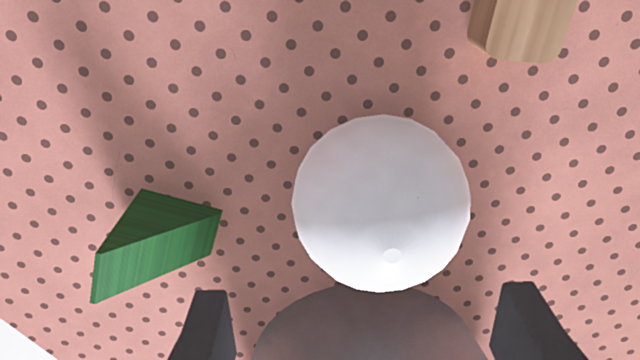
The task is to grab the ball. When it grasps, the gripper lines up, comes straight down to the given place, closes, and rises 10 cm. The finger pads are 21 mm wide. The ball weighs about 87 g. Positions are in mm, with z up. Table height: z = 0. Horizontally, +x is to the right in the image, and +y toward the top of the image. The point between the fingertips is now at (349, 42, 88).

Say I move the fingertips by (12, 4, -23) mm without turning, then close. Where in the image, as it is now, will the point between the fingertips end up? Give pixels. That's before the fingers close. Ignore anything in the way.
(394, 255)

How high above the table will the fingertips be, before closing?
65 mm

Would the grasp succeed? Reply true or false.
false

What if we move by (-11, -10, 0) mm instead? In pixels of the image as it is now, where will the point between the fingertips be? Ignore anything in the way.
(321, 344)

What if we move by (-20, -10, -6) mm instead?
(291, 328)
